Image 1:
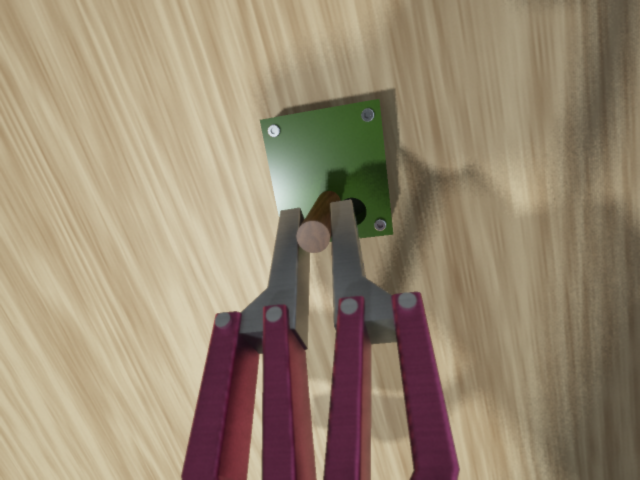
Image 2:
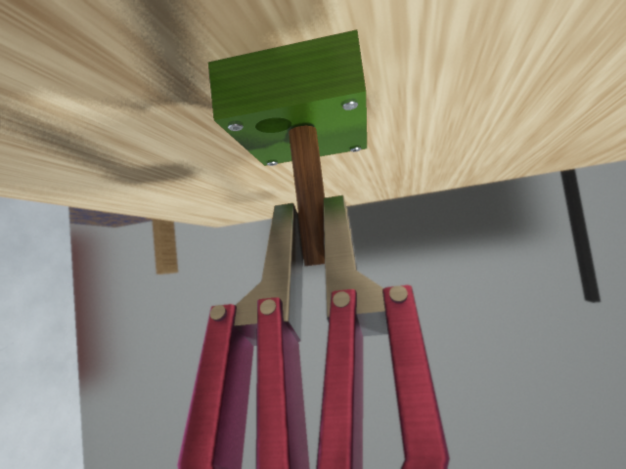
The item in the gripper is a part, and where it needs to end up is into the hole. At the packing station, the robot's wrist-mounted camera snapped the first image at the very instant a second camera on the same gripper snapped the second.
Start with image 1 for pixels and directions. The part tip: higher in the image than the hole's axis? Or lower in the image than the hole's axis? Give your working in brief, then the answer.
Tip at [328, 202], hole at [351, 212]
Gap along the axis ≈ 1.7 mm
Pushed straight in, it lands at [329, 201]
Its miss has a component of 9.8 px up in the image
Scale that way ≈ 2.17 px/mm
Offset = 9.8 / 2.17 = 4.5 mm
Answer: Higher
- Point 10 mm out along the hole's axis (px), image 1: [350, 217]
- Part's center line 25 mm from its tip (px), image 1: [322, 216]
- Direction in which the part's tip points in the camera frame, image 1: [0.12, -0.31, 0.94]
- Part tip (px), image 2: [302, 131]
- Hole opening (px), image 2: [273, 125]
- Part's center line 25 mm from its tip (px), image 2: [310, 196]
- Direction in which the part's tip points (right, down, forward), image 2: [-0.12, -0.99, 0.09]
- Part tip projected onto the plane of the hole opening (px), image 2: [302, 127]
